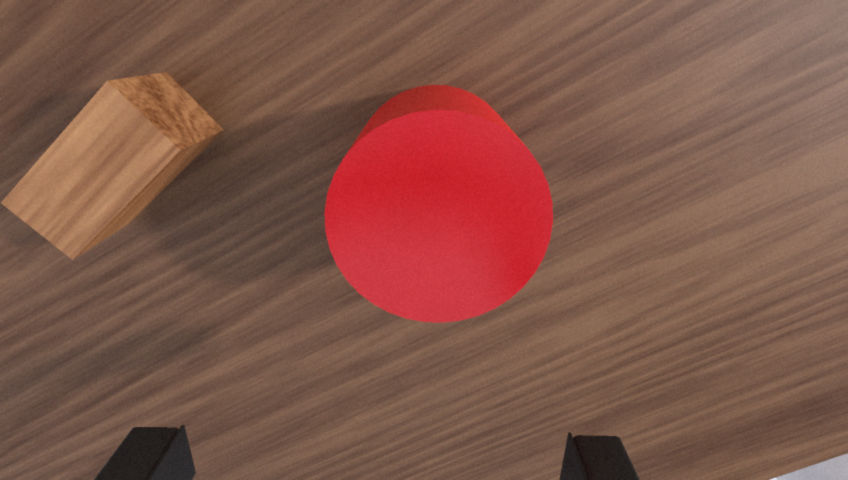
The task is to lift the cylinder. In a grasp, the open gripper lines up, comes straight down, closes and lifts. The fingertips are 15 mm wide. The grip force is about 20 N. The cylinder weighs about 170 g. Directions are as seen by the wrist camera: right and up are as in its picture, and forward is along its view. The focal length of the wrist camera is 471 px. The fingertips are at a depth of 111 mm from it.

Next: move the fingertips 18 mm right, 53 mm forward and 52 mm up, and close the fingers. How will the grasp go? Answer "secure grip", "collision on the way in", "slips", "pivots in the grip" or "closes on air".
secure grip

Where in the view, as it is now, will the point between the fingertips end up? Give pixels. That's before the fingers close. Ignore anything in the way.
[444, 233]

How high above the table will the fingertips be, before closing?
32 mm
